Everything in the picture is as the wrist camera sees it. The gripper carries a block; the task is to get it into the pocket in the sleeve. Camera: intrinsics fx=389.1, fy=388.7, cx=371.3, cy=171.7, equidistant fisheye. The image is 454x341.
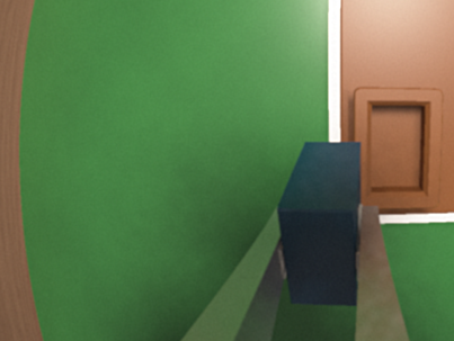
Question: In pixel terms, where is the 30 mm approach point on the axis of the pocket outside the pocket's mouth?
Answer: (412, 168)
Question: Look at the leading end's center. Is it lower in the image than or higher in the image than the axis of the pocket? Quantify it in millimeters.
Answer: 9.8 mm lower
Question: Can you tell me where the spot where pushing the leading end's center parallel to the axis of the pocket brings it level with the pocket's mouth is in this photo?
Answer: (335, 178)
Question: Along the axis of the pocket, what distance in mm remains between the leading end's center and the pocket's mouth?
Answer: Hard to tell when looking along the axis: probably 0 to 9 mm. A look from the side would settle it.
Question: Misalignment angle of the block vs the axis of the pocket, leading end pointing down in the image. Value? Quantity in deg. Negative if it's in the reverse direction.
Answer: -13
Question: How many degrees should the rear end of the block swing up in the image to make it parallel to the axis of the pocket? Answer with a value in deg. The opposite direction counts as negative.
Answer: 13
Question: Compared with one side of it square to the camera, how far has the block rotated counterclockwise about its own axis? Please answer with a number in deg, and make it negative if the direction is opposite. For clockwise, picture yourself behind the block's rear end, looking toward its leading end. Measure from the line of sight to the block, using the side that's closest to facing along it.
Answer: 12
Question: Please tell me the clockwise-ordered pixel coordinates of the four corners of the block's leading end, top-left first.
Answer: (307, 142), (359, 142), (360, 220), (312, 219)
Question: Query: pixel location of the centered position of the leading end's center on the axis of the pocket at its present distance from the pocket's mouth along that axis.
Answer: (401, 153)
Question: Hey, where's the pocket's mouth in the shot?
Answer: (398, 150)
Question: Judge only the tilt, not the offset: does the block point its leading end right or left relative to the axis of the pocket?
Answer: Right
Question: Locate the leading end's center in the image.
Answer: (334, 183)
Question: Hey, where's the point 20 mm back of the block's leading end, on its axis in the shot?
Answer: (328, 215)
